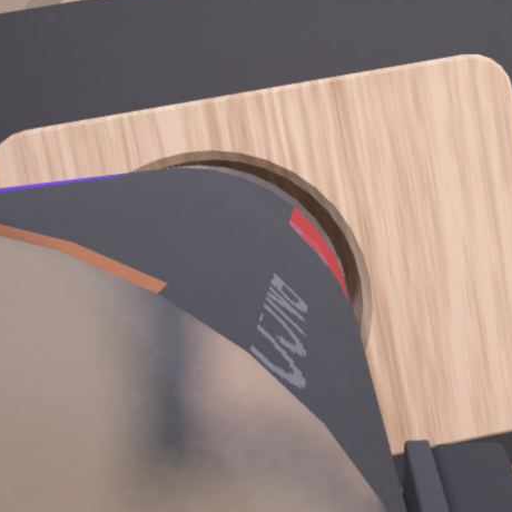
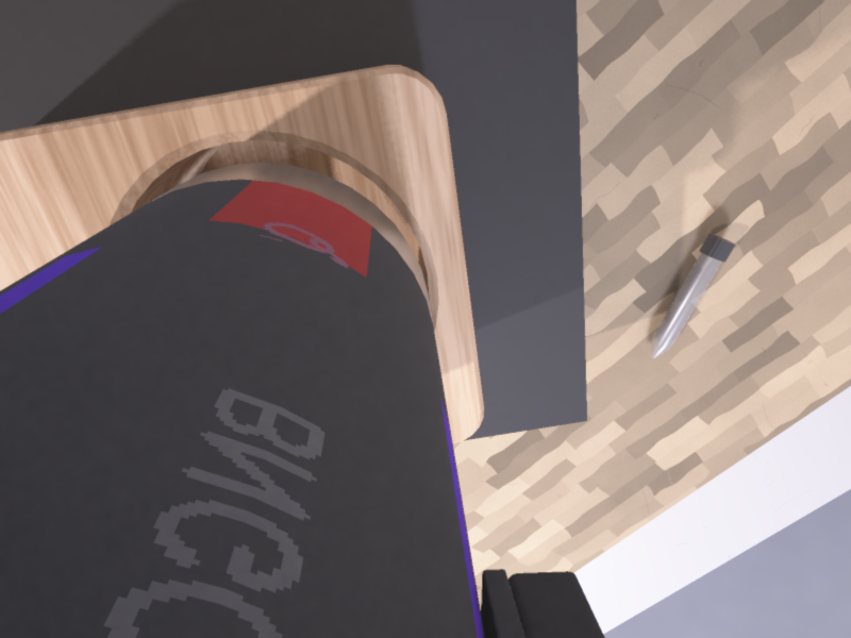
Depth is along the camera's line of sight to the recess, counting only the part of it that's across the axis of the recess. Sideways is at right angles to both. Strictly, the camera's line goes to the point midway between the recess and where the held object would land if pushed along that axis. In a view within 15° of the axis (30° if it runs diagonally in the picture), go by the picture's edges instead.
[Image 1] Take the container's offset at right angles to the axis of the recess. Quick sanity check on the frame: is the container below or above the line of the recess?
Above
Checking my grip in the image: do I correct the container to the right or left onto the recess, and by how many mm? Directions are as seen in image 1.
Right, 1.6 mm
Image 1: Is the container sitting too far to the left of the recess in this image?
Yes
